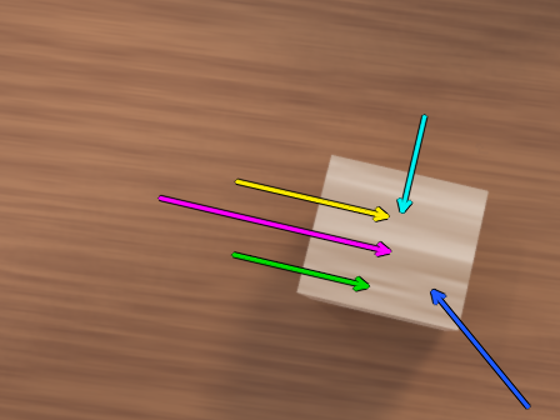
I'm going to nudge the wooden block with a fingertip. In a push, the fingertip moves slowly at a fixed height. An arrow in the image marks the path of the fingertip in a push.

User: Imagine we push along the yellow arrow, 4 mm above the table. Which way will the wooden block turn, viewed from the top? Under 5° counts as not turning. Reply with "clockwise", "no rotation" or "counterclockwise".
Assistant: clockwise
